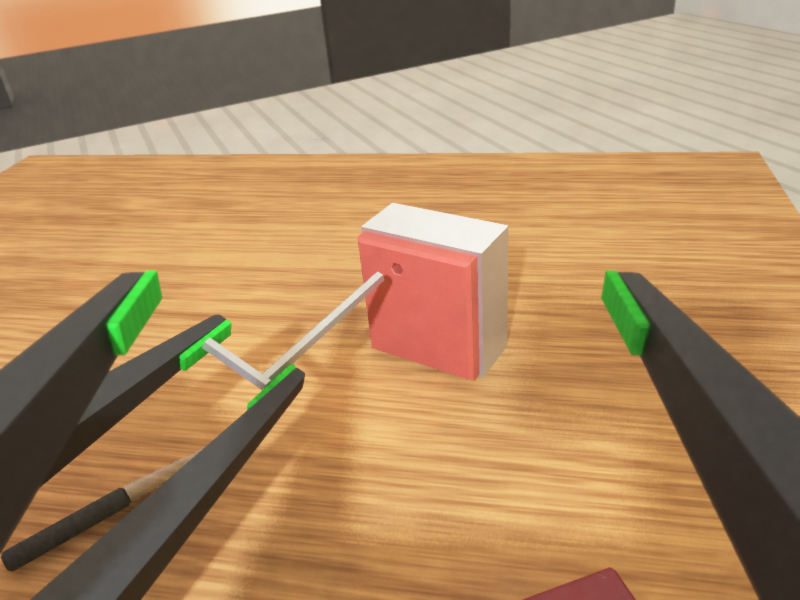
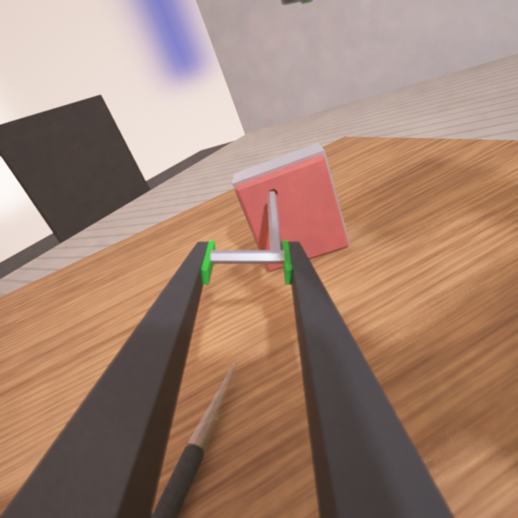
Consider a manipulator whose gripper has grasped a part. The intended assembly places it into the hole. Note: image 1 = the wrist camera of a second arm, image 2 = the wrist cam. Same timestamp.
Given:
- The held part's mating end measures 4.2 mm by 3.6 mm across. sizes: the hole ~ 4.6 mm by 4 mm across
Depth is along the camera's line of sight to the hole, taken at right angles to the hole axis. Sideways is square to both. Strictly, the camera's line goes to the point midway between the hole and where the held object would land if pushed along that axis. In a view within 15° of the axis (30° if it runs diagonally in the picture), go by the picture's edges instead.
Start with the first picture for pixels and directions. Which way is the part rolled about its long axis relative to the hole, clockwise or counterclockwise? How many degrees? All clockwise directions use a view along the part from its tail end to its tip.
Can't tell exactly from this view: probably between 36° clockwise and 8° clockwise. A closer look or another angle would help.
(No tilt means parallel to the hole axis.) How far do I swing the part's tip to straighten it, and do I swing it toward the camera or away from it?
2°, away from the camera
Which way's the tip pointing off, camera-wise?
Toward the camera.
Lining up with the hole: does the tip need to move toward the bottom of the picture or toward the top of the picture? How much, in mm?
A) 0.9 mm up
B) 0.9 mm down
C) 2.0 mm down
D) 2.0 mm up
C
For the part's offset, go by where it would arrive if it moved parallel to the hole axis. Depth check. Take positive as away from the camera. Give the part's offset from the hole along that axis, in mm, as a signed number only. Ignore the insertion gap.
-1.9
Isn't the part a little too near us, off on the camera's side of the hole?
Yes
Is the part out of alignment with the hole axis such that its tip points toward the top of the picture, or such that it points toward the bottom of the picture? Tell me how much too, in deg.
0°
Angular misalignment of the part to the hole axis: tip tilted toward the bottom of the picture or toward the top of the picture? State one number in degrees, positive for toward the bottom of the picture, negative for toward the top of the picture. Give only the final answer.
0
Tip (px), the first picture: (379, 276)
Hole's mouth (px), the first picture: (396, 269)
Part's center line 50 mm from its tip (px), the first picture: (283, 363)
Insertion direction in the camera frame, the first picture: [0.52, -0.51, 0.69]
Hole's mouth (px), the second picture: (273, 193)
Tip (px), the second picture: (271, 195)
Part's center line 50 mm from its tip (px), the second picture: (276, 244)
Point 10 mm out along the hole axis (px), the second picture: (274, 200)
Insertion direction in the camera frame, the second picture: [-0.01, -0.45, 0.89]
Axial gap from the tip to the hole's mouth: 10.3 mm
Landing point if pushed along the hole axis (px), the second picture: (271, 188)
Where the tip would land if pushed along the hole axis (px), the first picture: (395, 262)
